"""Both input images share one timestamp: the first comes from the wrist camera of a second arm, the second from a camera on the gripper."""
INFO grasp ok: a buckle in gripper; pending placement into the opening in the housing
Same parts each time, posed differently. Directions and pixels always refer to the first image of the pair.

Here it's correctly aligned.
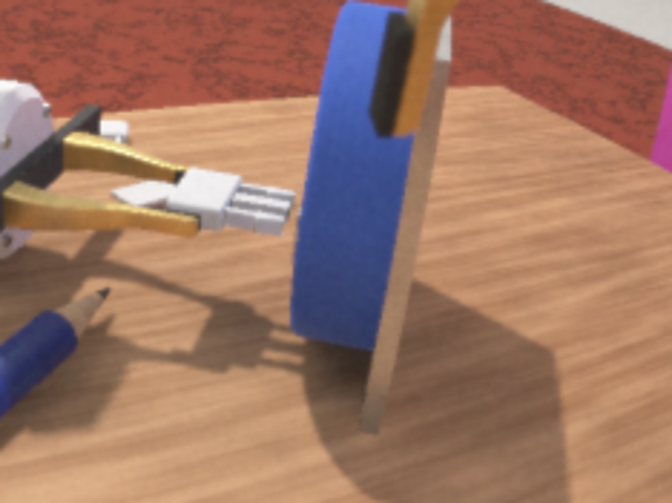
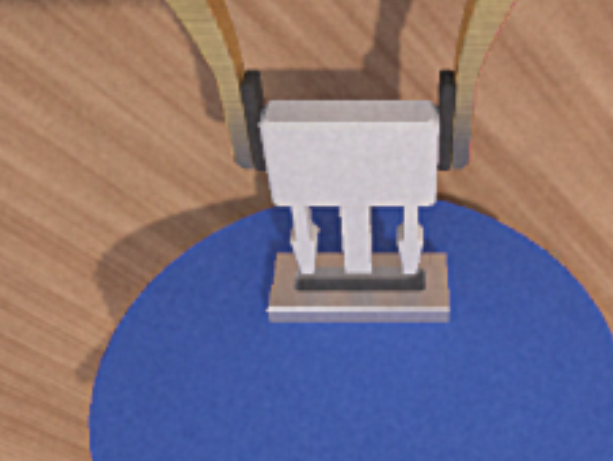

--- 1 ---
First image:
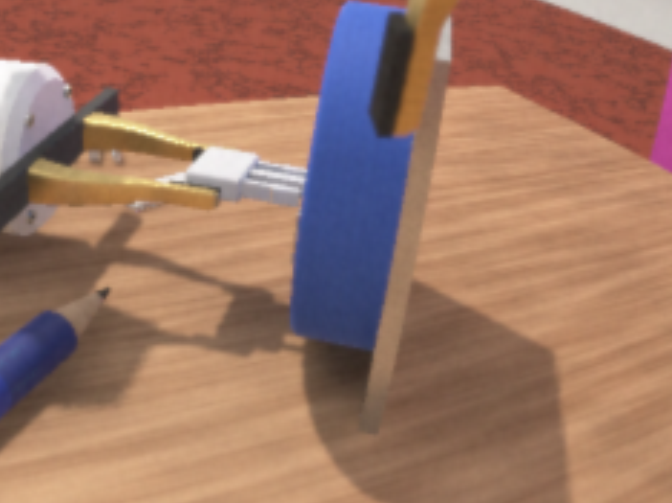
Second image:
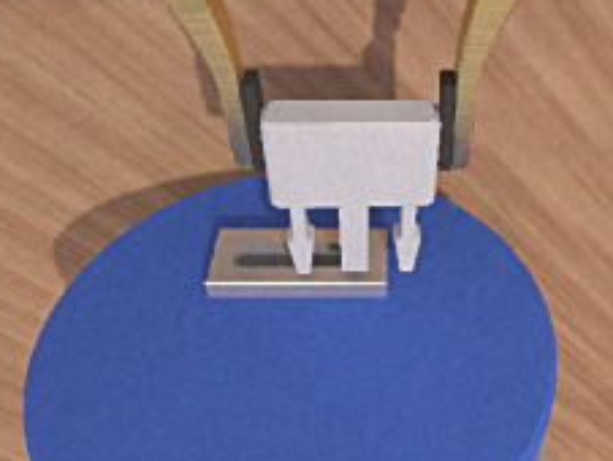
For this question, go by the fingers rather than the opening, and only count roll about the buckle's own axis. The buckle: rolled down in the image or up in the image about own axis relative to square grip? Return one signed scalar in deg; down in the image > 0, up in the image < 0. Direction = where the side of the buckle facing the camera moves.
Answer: -3

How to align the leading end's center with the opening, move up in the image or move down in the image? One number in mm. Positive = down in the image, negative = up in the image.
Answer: 8.7
